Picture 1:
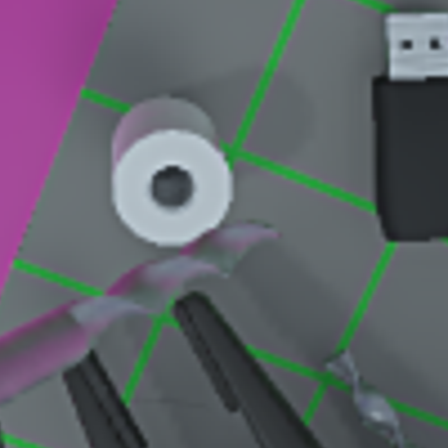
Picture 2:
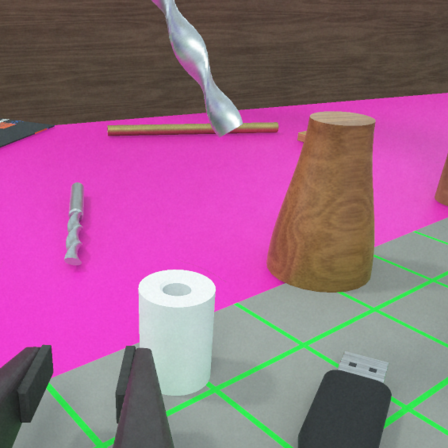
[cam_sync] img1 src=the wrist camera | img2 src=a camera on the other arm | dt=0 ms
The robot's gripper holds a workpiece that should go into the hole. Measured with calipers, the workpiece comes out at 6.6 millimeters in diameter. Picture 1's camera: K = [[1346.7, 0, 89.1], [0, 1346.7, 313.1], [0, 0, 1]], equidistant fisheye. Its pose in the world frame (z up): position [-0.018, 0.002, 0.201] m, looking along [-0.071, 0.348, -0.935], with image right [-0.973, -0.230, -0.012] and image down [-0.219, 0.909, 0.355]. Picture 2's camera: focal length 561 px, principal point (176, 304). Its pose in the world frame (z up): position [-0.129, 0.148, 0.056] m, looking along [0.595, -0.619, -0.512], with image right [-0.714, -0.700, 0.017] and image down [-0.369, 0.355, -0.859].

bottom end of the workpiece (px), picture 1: (258, 231)
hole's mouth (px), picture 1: (172, 188)
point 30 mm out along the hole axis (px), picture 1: (182, 244)
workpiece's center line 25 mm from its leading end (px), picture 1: (161, 284)
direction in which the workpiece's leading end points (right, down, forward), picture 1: [0.57, -0.31, 0.76]
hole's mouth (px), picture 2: (177, 287)
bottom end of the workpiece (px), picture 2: (230, 131)
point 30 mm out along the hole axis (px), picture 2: (179, 172)
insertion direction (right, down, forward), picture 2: [-0.02, 0.86, 0.51]
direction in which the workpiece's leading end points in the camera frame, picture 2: [0.48, 0.86, 0.19]
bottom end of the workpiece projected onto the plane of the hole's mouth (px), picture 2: (220, 289)
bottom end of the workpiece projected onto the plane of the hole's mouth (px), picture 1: (232, 159)
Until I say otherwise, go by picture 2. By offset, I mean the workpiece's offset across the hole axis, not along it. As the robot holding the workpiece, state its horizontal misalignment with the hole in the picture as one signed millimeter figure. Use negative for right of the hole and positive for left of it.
-11.1 mm
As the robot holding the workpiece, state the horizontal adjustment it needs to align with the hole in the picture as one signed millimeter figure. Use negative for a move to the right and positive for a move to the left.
+11.1 mm
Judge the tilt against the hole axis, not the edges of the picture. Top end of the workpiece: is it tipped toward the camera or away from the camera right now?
away
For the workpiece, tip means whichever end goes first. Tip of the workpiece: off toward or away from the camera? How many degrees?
Toward, 17°
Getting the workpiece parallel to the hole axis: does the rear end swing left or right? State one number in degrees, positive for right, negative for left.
+30
